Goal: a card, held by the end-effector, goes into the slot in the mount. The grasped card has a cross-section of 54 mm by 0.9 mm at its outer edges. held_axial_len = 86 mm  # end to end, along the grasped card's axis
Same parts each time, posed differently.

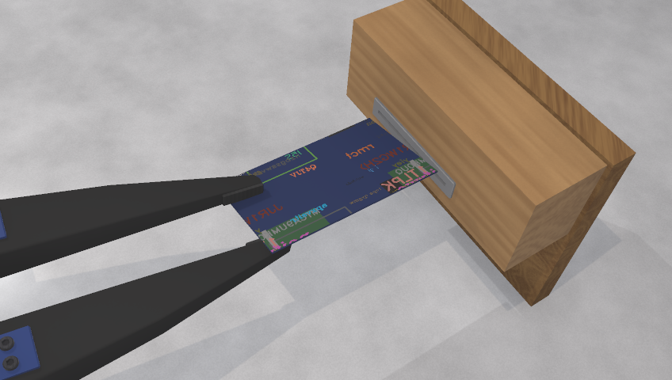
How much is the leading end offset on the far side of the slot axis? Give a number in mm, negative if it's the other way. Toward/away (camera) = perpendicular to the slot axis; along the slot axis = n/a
-8
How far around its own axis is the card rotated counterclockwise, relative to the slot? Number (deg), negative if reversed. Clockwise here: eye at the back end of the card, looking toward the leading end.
15
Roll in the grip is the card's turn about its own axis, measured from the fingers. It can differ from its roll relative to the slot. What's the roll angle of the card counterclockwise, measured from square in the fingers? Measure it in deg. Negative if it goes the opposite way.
14
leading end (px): (401, 143)
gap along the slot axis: 8 mm

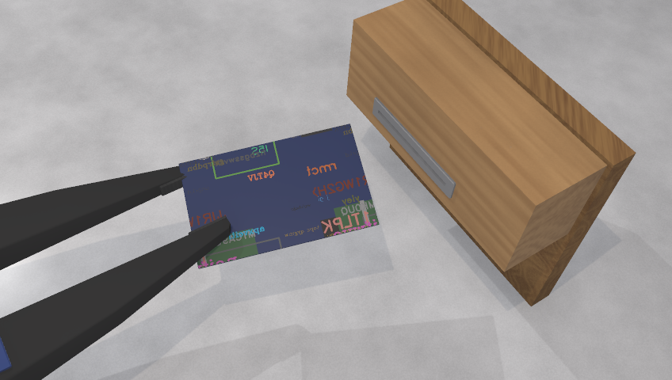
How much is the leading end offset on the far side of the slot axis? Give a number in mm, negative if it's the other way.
3
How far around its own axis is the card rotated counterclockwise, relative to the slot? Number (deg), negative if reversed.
-14
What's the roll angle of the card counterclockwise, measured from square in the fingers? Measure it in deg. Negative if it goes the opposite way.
-12
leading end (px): (364, 172)
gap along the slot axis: 27 mm
